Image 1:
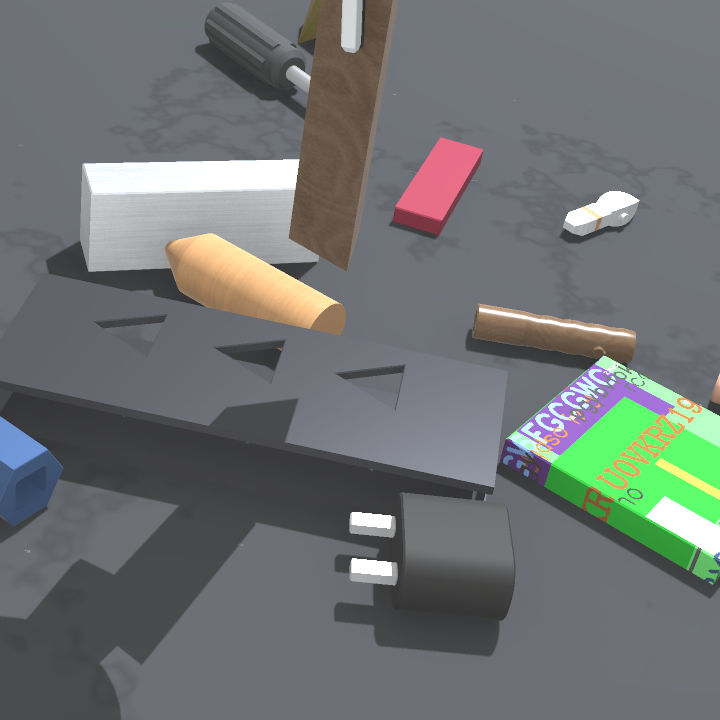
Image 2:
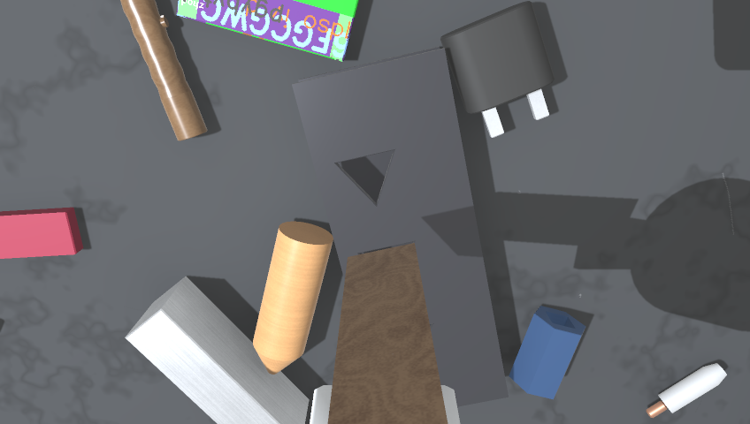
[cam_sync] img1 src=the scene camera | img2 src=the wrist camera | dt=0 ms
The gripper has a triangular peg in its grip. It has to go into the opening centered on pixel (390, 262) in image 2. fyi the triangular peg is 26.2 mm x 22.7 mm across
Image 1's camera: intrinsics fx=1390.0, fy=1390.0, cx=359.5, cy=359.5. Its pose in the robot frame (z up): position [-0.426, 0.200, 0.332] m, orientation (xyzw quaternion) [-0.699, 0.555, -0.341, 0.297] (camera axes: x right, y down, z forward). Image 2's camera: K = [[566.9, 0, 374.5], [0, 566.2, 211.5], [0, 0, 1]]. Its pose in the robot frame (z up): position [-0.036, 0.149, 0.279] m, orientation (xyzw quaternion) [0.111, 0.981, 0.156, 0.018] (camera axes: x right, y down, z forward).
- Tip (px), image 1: (331, 247)
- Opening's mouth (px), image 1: (256, 356)
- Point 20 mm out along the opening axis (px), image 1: (262, 312)
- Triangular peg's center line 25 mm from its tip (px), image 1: (341, 184)
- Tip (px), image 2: (385, 267)
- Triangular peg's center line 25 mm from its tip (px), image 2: (386, 297)
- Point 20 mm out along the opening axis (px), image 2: (391, 279)
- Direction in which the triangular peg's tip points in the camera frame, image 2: [0.00, -0.31, 0.95]
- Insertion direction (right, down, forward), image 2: [0.00, -0.31, 0.95]
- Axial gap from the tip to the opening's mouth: 0.0536 m
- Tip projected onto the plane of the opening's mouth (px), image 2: (383, 222)
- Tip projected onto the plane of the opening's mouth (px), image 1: (311, 370)
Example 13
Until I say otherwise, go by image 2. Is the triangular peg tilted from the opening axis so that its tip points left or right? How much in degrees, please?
0°
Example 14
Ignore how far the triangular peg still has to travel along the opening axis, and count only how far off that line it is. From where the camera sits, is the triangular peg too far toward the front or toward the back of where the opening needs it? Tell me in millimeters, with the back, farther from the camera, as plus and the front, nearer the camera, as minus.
-20.9 mm
